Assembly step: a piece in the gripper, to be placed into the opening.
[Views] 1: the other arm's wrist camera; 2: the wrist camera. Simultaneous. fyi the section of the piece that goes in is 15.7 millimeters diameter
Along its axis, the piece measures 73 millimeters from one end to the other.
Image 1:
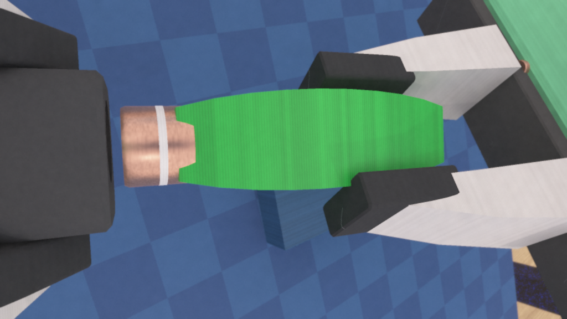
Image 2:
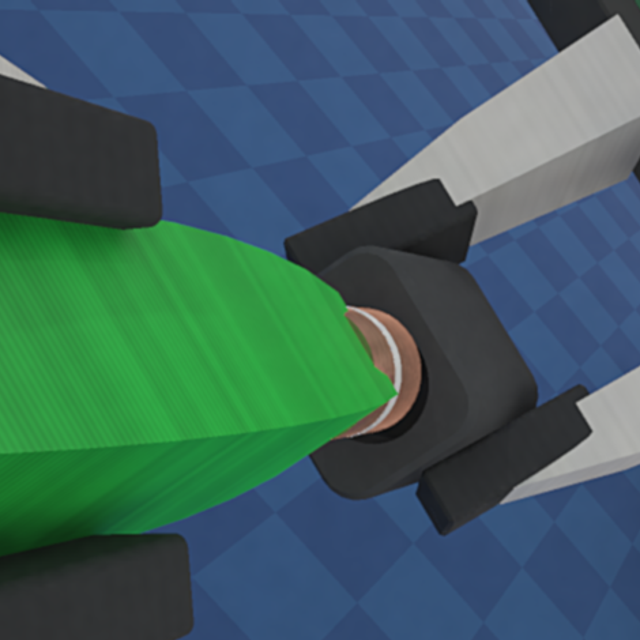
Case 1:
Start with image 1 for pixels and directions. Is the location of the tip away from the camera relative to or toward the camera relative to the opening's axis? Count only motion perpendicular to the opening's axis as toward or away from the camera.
toward
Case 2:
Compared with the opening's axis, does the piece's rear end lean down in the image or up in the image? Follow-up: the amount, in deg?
0°
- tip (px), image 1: [122, 147]
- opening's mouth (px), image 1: [108, 141]
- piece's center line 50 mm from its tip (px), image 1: [347, 138]
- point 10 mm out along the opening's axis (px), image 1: [162, 139]
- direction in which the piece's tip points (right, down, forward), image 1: [-0.93, 0.05, -0.37]
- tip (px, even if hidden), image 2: [365, 370]
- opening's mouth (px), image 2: [371, 382]
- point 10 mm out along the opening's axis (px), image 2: [330, 386]
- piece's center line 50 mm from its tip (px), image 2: [36, 388]
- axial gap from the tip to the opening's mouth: 2.4 mm
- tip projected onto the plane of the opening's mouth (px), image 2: [375, 369]
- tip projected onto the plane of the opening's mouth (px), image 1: [108, 147]
